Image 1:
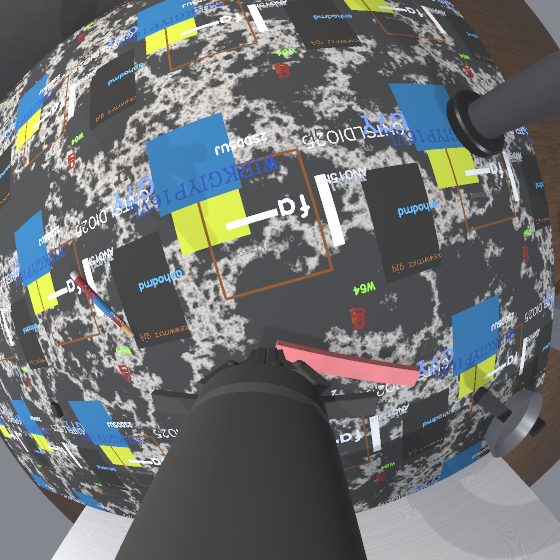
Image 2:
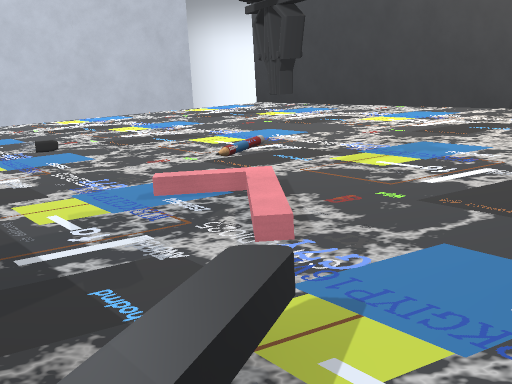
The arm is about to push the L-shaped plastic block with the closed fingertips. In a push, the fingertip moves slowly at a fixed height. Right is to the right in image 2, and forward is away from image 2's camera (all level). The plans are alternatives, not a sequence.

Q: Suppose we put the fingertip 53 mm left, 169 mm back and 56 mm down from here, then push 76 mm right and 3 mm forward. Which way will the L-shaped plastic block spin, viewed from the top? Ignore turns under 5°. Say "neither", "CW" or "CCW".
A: CCW

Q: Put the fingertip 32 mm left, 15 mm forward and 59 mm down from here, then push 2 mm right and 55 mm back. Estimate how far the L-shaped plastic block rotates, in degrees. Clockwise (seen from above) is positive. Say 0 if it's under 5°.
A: 0

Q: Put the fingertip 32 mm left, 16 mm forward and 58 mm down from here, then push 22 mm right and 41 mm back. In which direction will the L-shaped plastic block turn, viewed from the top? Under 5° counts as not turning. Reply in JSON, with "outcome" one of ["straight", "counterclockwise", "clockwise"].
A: {"outcome": "clockwise"}

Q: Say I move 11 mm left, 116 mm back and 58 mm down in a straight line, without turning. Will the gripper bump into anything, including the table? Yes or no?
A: Yes

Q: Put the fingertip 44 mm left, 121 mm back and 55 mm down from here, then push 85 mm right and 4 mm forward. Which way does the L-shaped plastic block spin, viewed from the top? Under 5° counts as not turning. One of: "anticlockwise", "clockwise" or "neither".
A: anticlockwise

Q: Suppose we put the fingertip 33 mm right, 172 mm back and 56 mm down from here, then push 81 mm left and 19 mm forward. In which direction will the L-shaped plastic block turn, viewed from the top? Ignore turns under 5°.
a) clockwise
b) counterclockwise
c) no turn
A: a
